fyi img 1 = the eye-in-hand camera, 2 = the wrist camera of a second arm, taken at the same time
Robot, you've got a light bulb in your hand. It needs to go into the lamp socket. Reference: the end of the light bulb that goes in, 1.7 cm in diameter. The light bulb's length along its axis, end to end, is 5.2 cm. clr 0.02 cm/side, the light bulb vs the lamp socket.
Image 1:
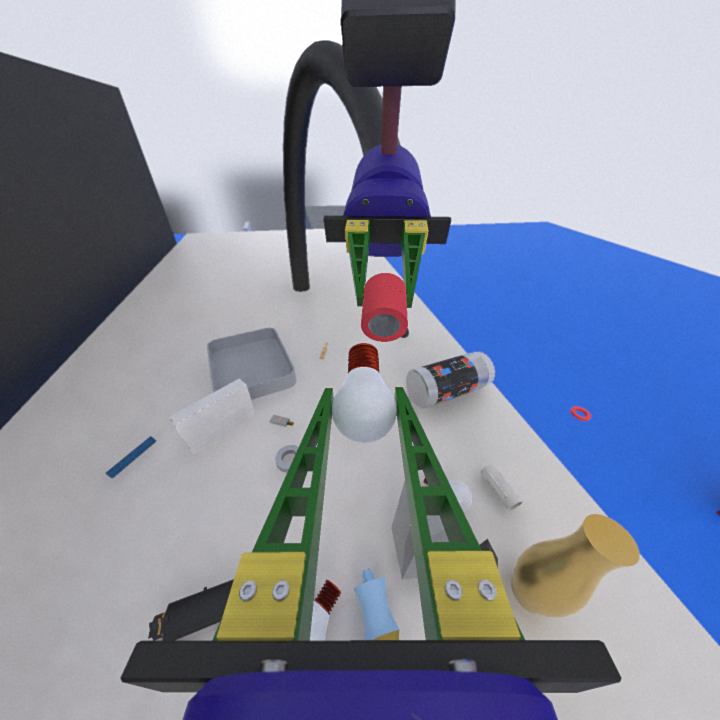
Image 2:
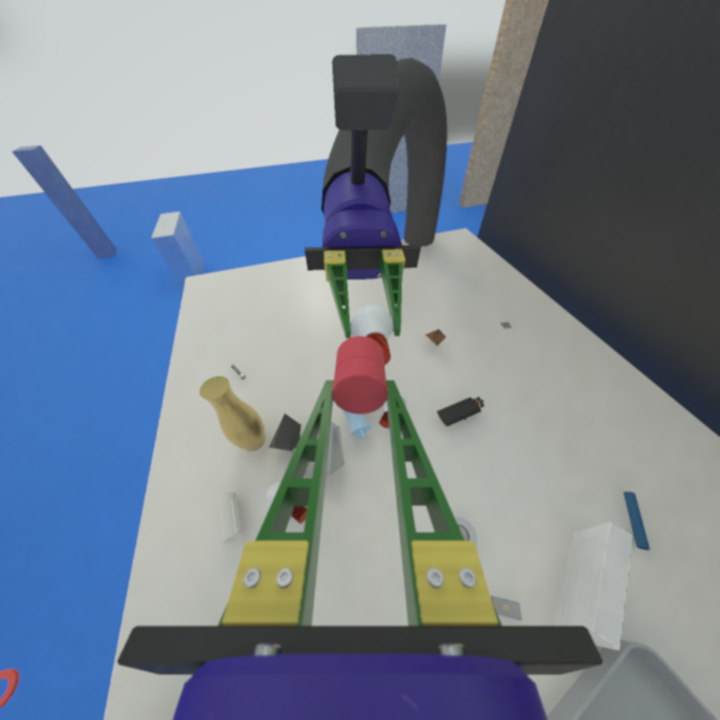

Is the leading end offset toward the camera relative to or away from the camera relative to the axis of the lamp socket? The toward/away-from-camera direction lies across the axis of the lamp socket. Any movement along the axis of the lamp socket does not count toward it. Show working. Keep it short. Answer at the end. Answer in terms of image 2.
Image 2: leading end at (377, 358), lamp socket at (359, 355)
Image 1: leading end at (363, 352), lamp socket at (384, 325)
Let g be the gap along the axis, d the offset away from image 2's camera, and s the offset to the right in image 2
s ≈ 10.3 mm
In image 2 it looks -1.5 mm out along the axis: 0.6 g - 0.8 d + 0.04 s = -1.5
In image 1 it looks 14.9 mm out along the axis: 0.69 g + 0.72 d - 0.06 s = 14.9
Solving: g = 11.2 mm, d = 10.8 mm
Final answer: Away
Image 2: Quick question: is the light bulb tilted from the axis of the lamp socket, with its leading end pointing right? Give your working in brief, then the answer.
Leading end at (377, 358)
50 mm back along its center line: (369, 317)
If it were straight, that would be at (374, 318)
The difference has a component of 4.7 px left
At about 1.33 px/mm, that's 4.7 / 1.33 = 3.5 mm
Its rear end leans asin(3.5 / 50) = 4° that way, so its leading end points right
Final answer: Yes
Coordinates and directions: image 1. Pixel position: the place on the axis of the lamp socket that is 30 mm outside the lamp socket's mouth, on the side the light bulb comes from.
(383, 368)
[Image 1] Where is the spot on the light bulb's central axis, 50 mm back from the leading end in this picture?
(364, 437)
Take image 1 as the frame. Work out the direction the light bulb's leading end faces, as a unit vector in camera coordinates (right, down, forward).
[0.00, -0.77, 0.64]
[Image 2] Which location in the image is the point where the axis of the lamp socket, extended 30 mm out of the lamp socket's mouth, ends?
(359, 327)
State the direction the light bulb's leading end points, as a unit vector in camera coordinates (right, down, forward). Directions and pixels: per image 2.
[0.07, 0.61, -0.79]
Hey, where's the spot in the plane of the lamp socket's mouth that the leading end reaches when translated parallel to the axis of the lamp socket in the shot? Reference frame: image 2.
(378, 369)
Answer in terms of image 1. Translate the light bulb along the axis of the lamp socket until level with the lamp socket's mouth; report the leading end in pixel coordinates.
(364, 337)
